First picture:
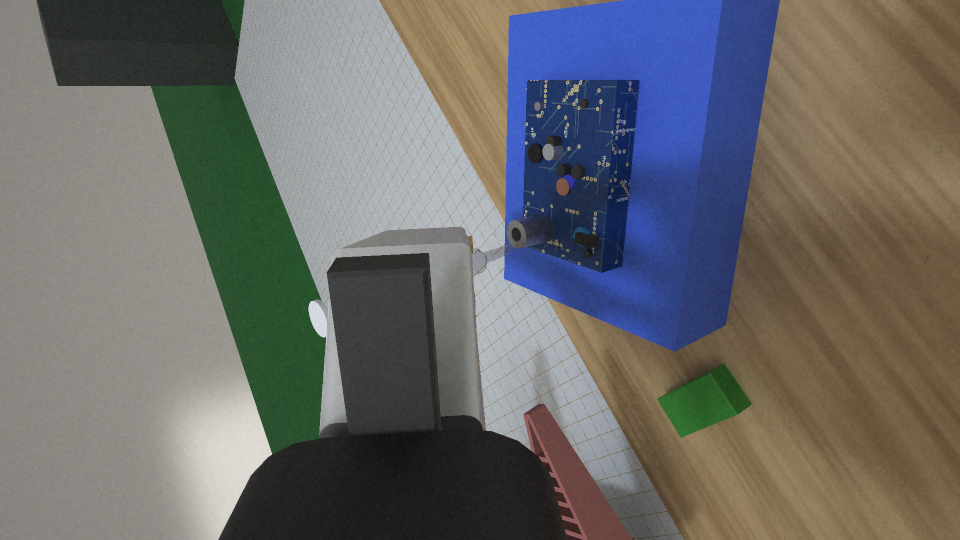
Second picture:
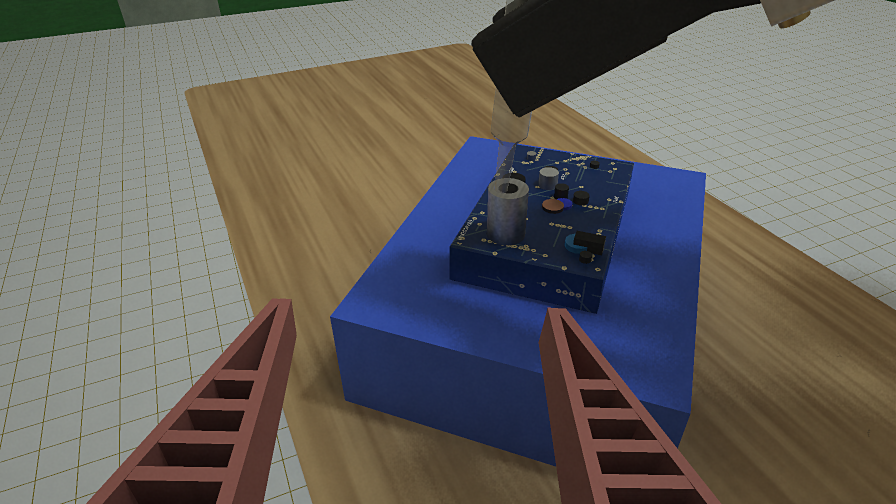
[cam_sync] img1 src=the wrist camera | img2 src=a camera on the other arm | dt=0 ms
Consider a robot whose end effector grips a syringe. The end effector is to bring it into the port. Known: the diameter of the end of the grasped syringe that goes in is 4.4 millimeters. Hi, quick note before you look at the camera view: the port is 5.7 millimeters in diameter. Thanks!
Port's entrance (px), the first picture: [516, 234]
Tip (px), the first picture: [509, 248]
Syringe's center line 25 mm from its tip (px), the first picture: [463, 265]
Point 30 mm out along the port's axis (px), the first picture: [455, 248]
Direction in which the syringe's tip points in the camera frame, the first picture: [0.72, -0.27, 0.64]
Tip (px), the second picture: [500, 189]
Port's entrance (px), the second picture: [508, 188]
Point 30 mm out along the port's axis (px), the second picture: [514, 86]
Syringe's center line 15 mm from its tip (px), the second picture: [507, 142]
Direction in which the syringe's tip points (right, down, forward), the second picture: [-0.06, 0.75, 0.66]
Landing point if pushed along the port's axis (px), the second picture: [500, 197]
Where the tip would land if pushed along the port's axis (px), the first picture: [514, 247]
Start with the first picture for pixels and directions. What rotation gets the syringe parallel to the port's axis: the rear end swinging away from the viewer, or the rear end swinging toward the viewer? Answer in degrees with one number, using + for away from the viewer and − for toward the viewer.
4
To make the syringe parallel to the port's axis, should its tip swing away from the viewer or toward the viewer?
Toward
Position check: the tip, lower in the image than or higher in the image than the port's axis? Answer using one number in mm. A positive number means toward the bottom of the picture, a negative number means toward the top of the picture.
4.9
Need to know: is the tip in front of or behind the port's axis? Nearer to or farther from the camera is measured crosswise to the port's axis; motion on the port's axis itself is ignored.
Behind
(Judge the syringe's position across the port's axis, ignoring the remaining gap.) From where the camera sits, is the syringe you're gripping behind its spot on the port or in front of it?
Behind
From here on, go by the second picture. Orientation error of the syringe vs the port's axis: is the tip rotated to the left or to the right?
Left
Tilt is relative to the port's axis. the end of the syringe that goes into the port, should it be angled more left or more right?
right
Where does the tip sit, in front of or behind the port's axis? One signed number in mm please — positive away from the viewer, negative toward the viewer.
-5.2
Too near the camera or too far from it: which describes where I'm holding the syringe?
Too near the camera.
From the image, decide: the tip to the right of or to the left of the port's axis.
Left
